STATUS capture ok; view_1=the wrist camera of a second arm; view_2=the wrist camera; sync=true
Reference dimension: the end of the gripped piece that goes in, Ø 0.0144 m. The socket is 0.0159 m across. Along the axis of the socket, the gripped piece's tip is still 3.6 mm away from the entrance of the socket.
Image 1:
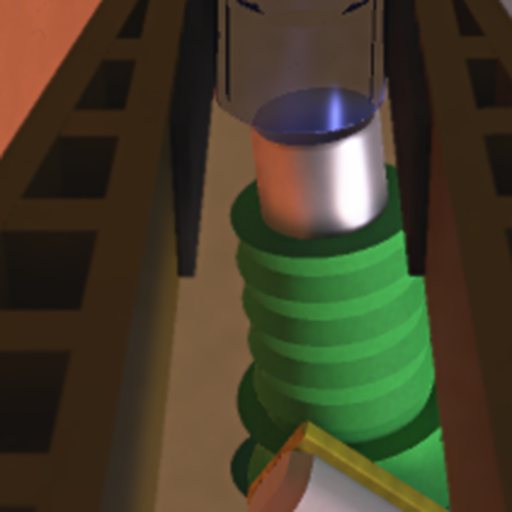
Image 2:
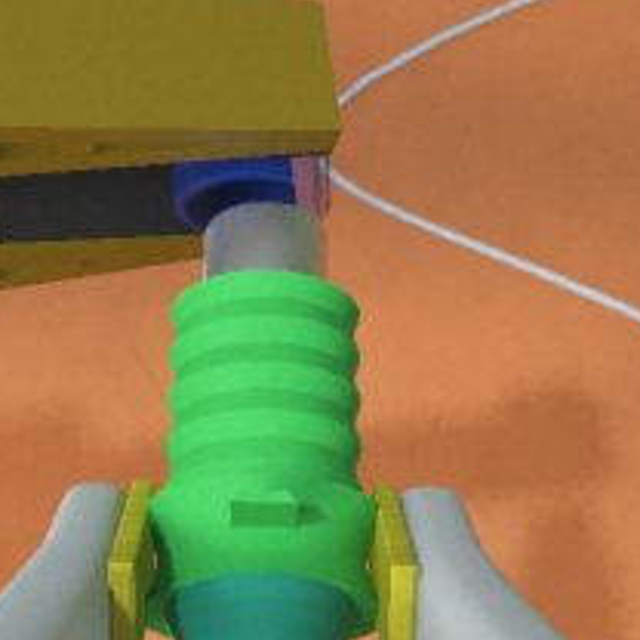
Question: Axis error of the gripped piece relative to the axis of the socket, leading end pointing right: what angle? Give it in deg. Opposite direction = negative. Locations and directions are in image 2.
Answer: 1
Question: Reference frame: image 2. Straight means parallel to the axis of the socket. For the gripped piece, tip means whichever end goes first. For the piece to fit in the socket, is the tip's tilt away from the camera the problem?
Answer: Yes
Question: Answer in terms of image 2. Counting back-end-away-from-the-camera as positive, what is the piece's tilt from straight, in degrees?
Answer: -8 degrees
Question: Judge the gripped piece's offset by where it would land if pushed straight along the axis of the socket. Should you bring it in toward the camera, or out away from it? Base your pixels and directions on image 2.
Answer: Out away from it
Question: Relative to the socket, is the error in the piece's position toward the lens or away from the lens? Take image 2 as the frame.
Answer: Toward the lens
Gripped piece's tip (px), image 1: (313, 115)
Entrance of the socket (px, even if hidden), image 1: (299, 92)
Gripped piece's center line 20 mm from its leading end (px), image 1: (333, 273)
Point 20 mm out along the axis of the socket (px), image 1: (296, 251)
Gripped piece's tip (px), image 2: (266, 233)
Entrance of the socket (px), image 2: (251, 210)
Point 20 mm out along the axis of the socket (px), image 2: (251, 371)
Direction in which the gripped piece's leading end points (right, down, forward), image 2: [0.01, -0.91, 0.40]
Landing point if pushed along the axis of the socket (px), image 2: (266, 205)
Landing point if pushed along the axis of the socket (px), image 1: (314, 86)
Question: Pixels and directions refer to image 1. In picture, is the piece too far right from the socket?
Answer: Yes
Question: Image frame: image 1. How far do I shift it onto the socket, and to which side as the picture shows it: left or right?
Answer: 2 mm to the left
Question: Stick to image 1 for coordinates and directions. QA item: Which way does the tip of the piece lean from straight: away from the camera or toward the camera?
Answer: The tip leans 2° away from the camera.
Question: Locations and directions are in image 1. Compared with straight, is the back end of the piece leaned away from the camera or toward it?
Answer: Toward the camera
